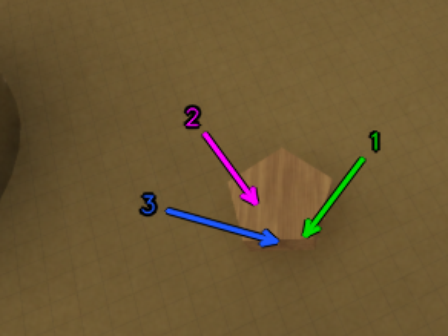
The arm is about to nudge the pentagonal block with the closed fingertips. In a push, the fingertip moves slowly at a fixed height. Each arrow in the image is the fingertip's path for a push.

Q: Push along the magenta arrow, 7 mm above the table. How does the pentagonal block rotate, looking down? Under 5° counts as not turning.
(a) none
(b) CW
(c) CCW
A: c
